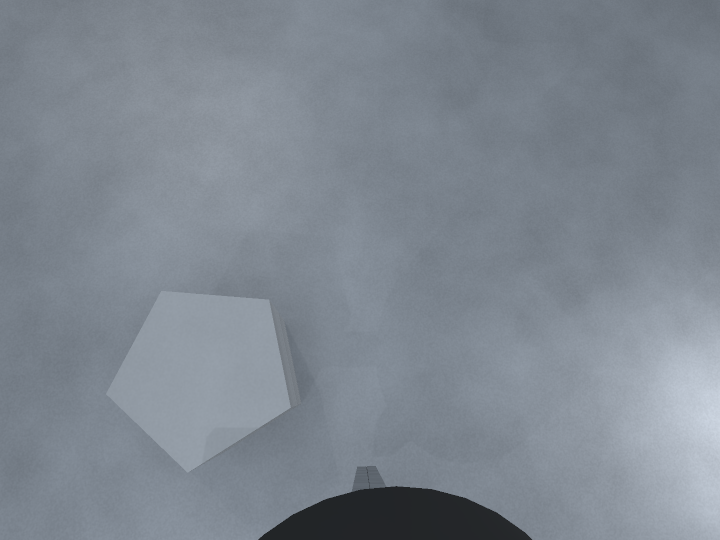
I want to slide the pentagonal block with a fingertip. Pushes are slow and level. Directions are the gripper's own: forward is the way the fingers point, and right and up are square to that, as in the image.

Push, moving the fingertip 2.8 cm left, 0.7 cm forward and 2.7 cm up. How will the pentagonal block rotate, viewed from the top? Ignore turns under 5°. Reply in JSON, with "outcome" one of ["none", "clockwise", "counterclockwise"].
{"outcome": "counterclockwise"}

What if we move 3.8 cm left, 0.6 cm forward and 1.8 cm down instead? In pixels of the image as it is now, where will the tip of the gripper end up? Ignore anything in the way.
(251, 523)
